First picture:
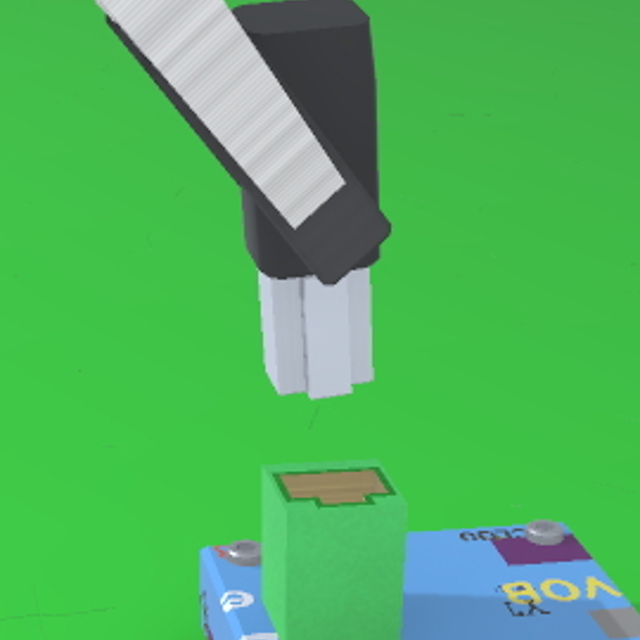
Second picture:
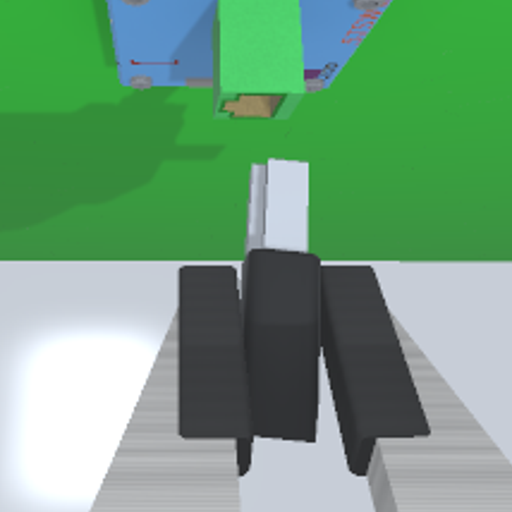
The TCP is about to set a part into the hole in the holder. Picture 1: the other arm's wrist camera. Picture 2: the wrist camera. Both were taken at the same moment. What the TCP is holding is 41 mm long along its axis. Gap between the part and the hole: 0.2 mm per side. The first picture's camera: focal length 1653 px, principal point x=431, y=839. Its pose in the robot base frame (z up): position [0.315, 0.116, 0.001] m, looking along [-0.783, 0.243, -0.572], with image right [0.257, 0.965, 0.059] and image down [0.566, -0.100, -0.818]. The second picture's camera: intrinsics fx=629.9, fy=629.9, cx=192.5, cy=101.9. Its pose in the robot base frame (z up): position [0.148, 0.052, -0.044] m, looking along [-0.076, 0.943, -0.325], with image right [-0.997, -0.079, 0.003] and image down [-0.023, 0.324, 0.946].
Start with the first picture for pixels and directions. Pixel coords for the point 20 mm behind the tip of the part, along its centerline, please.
x=310, y=211
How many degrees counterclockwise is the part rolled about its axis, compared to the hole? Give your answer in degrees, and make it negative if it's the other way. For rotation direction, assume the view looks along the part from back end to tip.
2
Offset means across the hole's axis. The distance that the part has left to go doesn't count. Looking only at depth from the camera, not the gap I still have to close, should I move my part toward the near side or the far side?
Toward the near side.
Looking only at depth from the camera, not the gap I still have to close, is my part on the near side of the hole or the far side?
It's on the far side.
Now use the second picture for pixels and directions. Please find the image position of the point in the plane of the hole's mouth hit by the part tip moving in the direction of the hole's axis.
x=279, y=104
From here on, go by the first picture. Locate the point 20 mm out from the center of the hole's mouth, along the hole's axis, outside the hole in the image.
x=338, y=321
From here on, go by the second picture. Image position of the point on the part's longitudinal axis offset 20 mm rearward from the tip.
x=278, y=290
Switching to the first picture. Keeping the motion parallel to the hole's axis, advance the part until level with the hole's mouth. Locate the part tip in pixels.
x=317, y=471
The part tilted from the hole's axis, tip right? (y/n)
Yes
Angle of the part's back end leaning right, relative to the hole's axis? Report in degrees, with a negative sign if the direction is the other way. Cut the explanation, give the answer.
-4
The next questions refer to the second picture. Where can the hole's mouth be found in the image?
x=256, y=106
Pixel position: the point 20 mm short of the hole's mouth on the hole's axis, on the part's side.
x=260, y=218
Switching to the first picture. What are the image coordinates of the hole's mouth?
x=333, y=484
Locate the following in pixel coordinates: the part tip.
x=319, y=377
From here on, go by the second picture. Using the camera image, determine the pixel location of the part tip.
x=283, y=170
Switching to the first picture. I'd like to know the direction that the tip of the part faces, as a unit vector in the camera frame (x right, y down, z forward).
[0.00, 0.74, 0.67]
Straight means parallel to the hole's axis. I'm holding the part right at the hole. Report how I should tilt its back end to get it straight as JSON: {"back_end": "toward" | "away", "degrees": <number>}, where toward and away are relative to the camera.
{"back_end": "away", "degrees": 7}
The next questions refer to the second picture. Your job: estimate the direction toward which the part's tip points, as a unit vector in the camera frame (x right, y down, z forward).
[0.10, -0.90, 0.42]
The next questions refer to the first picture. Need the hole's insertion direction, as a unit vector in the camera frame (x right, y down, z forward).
[-0.06, 0.82, 0.57]
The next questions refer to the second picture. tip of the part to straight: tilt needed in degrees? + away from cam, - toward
-6°
